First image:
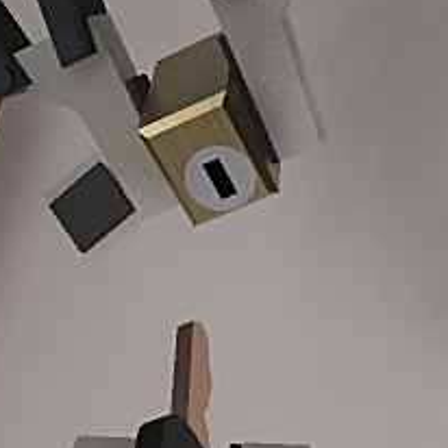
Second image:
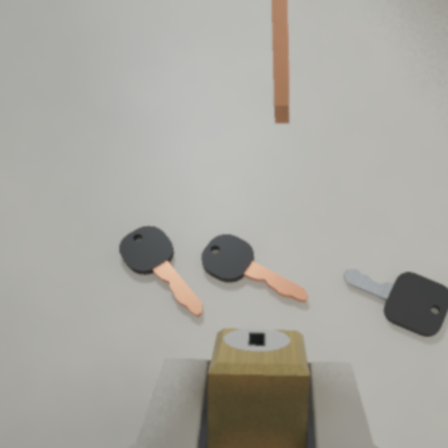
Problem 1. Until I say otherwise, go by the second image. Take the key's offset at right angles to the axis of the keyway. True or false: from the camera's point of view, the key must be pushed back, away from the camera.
False

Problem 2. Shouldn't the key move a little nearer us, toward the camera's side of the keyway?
Yes

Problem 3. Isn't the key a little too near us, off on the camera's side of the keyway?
No

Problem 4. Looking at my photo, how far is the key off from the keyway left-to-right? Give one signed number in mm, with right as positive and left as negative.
+3 mm

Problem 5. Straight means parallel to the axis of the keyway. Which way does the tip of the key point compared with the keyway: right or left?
Right

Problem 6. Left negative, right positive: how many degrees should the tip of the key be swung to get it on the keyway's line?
-3°
